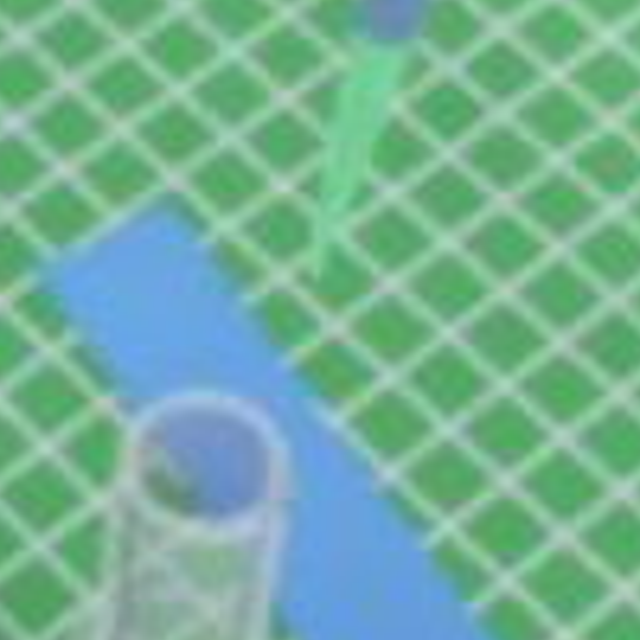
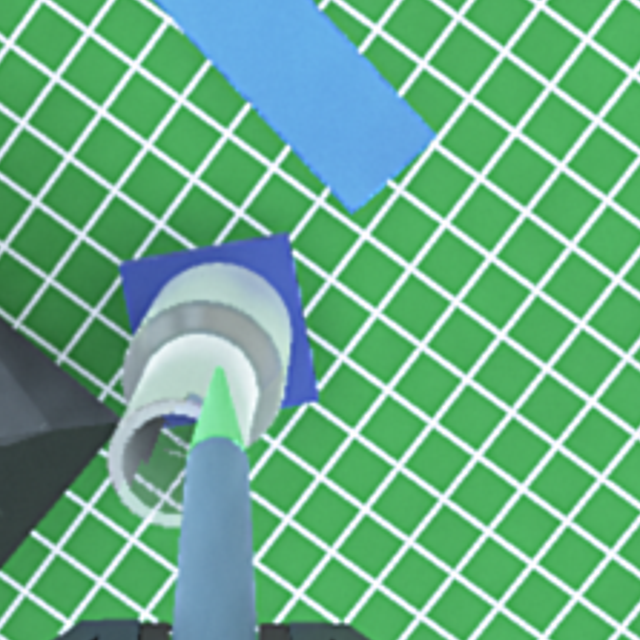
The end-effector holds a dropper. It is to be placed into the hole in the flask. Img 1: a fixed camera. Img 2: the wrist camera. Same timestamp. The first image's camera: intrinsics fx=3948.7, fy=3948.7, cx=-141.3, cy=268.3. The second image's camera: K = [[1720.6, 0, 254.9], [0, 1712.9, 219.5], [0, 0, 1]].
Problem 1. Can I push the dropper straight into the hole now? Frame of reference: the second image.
Not yet. Swing the dropper's back end 4° left, pivoting on its tip. Move the dropper 7 mm left and 16 mm down in the image. Then push it straight in.
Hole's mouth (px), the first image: (204, 463)
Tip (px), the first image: (313, 273)
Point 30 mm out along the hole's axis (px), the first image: (229, 291)
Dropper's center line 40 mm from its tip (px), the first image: (386, 26)
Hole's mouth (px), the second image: (174, 464)
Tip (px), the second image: (219, 371)
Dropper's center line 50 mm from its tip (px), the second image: (217, 495)
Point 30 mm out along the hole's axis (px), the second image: (148, 538)
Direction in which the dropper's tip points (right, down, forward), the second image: [-0.02, -0.14, 0.99]
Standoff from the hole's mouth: 13 mm
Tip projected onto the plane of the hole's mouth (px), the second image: (226, 347)
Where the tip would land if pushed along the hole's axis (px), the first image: (299, 348)
